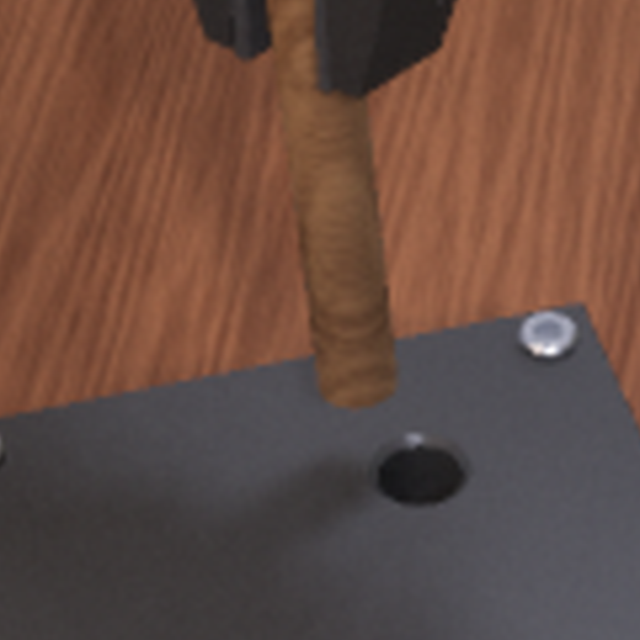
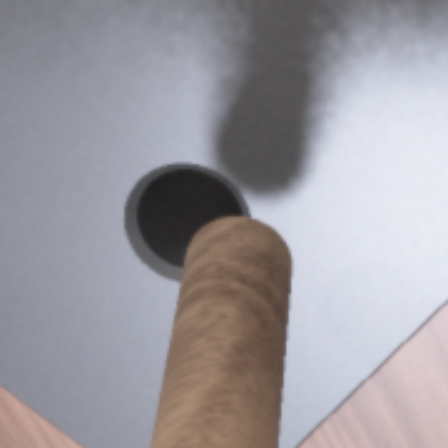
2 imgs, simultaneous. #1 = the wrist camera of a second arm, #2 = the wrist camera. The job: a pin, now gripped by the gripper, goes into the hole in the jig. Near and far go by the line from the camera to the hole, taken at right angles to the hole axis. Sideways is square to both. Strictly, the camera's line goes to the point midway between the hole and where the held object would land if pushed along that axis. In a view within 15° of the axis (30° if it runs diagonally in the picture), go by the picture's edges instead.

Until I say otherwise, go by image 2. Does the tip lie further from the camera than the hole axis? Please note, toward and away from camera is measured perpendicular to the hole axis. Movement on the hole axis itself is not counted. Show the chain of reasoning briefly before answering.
Image 2: tip at (239, 265), hole at (188, 224)
Image 1: tip at (358, 383), hole at (419, 469)
Let g be the gap along the axis, d the offset away from image 2's camera, and s the offset to the right in image 2
s ≈ 4.7 mm
In image 2 it looks 1.2 mm out along the axis: 0.45 g + 0.89 d - 0.03 s = 1.2
In image 1 it looks 8.8 mm out along the axis: 0.7 g + 0.39 d + 0.6 s = 8.8
Solving: g = 10.7 mm, d = -3.9 mm
Answer: no

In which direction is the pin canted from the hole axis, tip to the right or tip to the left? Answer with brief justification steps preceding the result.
Tip at (239, 265)
20 mm back along its center line: (219, 410)
If it were straight, that would be at (192, 401)
The difference has a component of 28.3 px to the right
At about 15.55 px/mm, that's 28.3 / 15.55 = 1.8 mm
Its back end leans asin(1.8 / 20) = 5° that way, so its tip points to the left
Answer: left

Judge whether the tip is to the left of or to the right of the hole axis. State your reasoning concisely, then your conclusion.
Tip at (239, 265), hole at (188, 224)
Gap along the axis ≈ 10.7 mm
Pushed straight in, it lands at (259, 205)
Its miss has a component of 59.8 px to the right
Scale that way ≈ 12.7 px/mm
Offset = 59.8 / 12.7 = 4.7 mm
Answer: right
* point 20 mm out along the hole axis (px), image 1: (414, 325)
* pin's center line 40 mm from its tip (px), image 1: (316, 43)
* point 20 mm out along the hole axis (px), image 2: (139, 343)
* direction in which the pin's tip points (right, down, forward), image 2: [0.03, -0.60, 0.80]
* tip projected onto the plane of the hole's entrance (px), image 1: (362, 458)
